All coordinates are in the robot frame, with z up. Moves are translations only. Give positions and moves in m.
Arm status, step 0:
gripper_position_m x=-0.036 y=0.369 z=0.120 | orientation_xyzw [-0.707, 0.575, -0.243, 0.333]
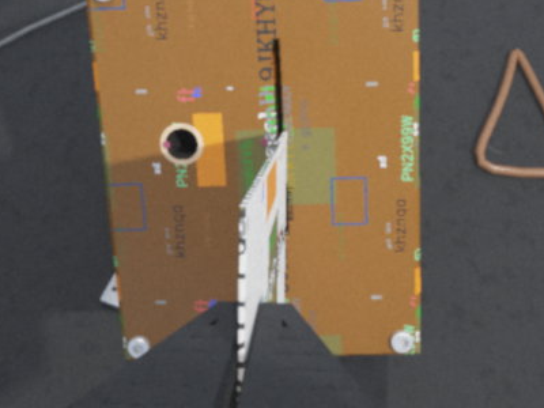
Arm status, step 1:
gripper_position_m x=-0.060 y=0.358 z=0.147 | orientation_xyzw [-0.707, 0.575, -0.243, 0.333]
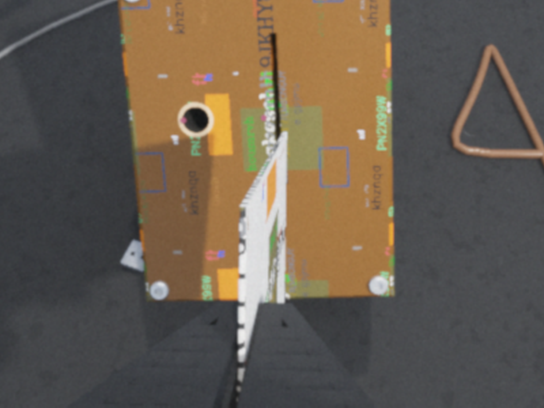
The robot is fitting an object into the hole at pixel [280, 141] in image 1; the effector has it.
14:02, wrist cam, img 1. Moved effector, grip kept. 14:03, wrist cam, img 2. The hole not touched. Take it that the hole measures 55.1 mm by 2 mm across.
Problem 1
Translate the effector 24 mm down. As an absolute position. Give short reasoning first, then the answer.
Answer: Now at x=-0.060 y=0.358 z=0.147
Move by x=0.000 y=0.000 z=-0.024
x: -0.060 + 0.000 = -0.060
y: 0.358 + 0.000 = 0.358
z: 0.147 - 0.024 = 0.123
Answer: x=-0.060 y=0.358 z=0.123
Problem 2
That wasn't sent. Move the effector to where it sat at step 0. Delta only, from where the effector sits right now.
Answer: x=0.024 y=0.011 z=-0.027
